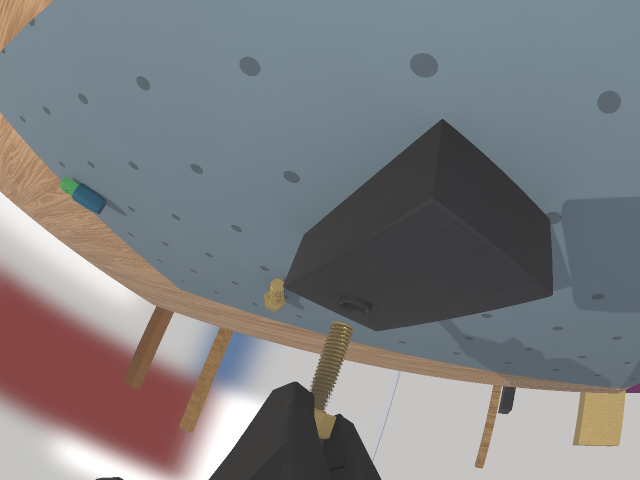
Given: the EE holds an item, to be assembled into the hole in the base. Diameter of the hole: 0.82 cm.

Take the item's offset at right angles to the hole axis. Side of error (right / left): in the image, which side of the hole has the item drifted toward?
Left
